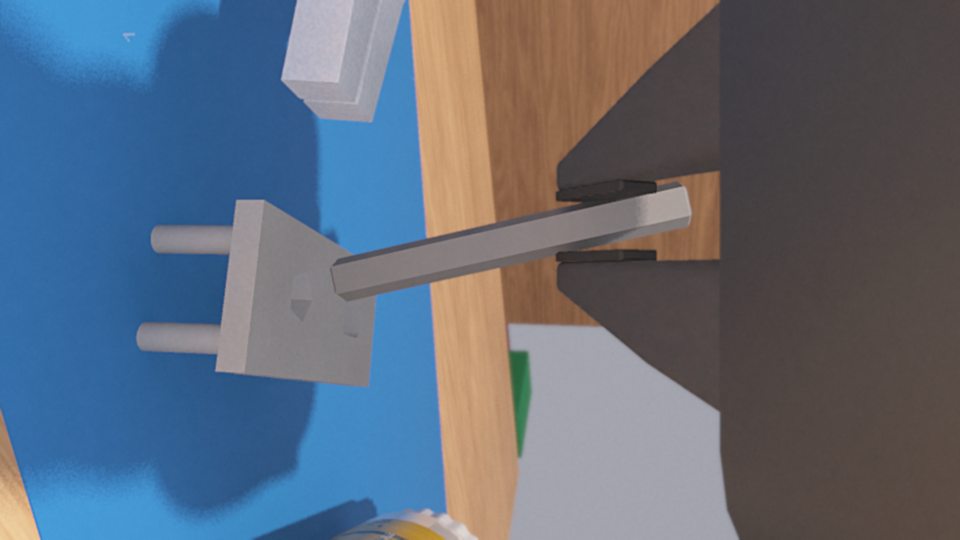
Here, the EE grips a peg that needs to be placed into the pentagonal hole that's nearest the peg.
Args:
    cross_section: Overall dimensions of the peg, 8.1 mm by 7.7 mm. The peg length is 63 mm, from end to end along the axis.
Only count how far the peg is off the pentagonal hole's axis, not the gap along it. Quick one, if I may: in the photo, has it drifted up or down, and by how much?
Up, 2.9 mm

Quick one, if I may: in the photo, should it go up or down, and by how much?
Down, 2.9 mm

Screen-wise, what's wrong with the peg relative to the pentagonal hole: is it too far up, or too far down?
It's too far up on the screen.

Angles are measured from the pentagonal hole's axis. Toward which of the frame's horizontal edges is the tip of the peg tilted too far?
Toward the bottom edge

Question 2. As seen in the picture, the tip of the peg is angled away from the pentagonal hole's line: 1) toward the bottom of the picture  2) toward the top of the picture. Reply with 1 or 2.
1

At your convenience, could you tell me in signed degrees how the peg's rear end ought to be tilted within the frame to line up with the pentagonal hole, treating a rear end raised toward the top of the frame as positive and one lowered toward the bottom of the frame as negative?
-14°

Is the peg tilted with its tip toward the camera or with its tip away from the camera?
It's tilted 3° with its tip toward the camera.

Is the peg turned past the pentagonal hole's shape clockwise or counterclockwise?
counterclockwise

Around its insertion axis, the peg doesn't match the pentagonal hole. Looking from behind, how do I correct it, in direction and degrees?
Clockwise by 11°

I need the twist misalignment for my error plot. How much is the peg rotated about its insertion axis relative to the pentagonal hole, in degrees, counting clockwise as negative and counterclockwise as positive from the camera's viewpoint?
11°
